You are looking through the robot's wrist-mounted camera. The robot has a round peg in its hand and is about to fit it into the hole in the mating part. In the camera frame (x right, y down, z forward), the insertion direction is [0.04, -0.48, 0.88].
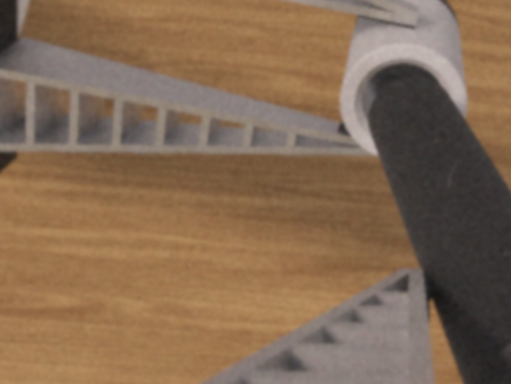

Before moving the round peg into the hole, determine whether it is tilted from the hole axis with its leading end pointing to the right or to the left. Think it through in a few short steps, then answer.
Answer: Leading end at (410, 115)
50 mm back along its center line: (455, 205)
If it were straight, that would be at (407, 216)
The difference has a component of 46.8 px to the right
At about 5.09 px/mm, that's 46.8 / 5.09 = 9.2 mm
Its tail end leans asin(9.2 / 50) = 11° that way, so its leading end points to the left
=> left

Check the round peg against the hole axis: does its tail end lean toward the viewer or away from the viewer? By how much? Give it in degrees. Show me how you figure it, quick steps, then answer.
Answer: Leading end at (410, 115)
50 mm back along its center line: (455, 205)
If it were straight, that would be at (407, 216)
The difference has a component of 10.2 px toward the viewer
At about 4.45 px/mm, that's 10.2 / 4.45 = 2.3 mm
Its tail end leans asin(2.3 / 50) = 3° that way, so its leading end points away from the viewer
=> toward, 3°

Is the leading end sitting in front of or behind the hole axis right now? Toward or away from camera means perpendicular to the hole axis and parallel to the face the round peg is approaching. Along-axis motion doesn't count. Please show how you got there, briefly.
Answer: Leading end at (410, 115), hole at (403, 105)
Gap along the axis ≈ 16.0 mm
Pushed straight in, it lands at (410, 91)
Its miss has a component of 14.4 px toward the viewer
Scale that way ≈ 3.58 px/mm
Offset = 14.4 / 3.58 = 4.0 mm
=> in front

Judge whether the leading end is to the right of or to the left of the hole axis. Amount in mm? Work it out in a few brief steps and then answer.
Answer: Leading end at (410, 115), hole at (403, 105)
Gap along the axis ≈ 16.0 mm
Pushed straight in, it lands at (410, 91)
Its miss has a component of 6.9 px to the right
Scale that way ≈ 3.84 px/mm
Offset = 6.9 / 3.84 = 1.8 mm
=> right, 1.8 mm

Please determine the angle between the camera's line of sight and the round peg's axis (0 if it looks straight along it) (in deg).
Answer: 23°

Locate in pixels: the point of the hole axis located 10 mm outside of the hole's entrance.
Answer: (402, 120)

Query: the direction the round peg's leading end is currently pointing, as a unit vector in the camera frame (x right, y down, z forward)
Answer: [-0.14, -0.43, 0.89]

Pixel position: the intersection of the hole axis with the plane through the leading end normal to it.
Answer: (402, 130)
